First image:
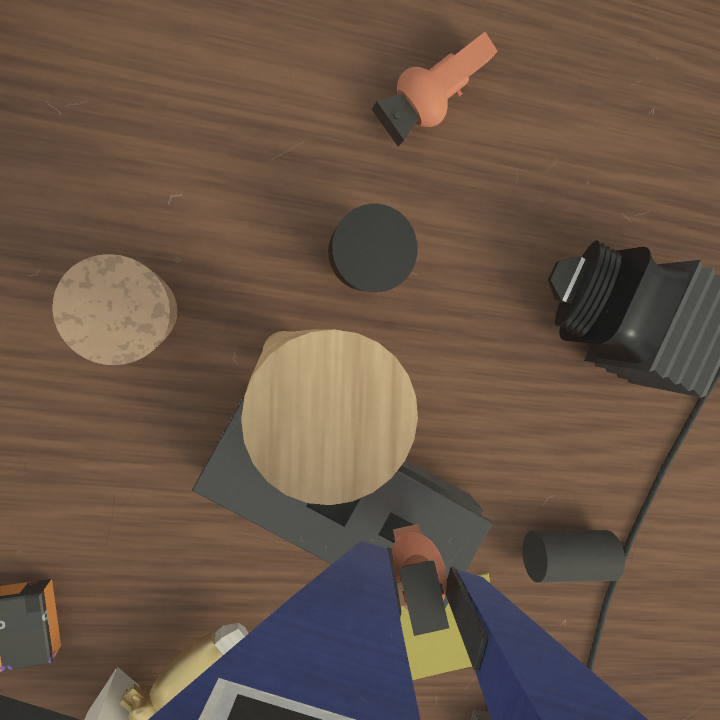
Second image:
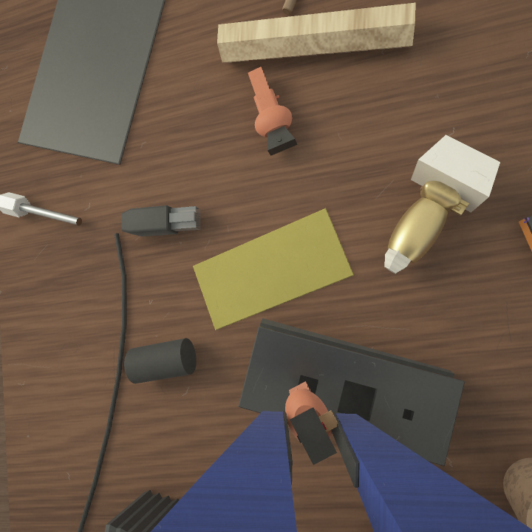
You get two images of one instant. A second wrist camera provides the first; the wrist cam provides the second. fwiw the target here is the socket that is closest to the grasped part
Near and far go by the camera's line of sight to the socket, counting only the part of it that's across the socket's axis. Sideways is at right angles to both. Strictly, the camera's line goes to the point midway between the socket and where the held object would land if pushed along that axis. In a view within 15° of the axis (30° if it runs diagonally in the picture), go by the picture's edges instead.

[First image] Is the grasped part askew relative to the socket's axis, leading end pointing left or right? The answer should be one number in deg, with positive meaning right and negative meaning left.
3

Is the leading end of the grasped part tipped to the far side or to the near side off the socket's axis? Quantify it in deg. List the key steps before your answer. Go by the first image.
If it were straight, the grasped part would be seen about 21° from end-on
It's seen about 17° from end-on
Its tail end leans 21 - 17 = 4° to the near side, so its leading end points to the far side
So: 4° to the far side

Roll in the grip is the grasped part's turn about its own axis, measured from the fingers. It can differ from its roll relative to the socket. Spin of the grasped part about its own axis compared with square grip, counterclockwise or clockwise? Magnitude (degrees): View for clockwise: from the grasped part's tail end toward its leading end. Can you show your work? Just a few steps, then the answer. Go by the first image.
Across its leading end, its midline runs from (395, 541) to (420, 536)
Square in the fingers, that would run from (395, 535) to (420, 542)
So it's rolled about 29° counterclockwise
So: 29° counterclockwise

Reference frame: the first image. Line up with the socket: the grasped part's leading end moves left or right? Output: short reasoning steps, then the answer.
Leading end at (408, 538), socket at (395, 529)
Gap along the axis ≈ 9.3 mm
Pushed straight in, it lands at (403, 528)
Its miss has a component of 7.9 px right
Scale that way ≈ 3.14 px/mm
Offset = 7.9 / 3.14 = 2.5 mm
So: left
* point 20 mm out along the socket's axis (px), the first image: (404, 552)
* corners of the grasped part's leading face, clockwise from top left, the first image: (392, 529), (417, 523), (423, 548), (398, 554)
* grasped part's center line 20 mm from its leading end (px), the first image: (414, 560)
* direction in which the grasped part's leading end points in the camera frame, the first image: [0.02, 0.02, 1.00]
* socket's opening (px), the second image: (307, 386)
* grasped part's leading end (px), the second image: (301, 393)
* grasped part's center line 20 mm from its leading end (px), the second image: (305, 409)
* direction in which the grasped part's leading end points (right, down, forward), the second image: [0.02, 0.02, 1.00]
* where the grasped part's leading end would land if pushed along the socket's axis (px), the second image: (301, 388)

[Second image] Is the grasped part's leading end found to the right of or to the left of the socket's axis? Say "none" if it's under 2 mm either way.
left

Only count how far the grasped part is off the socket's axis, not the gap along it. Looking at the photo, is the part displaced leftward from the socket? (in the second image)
Yes
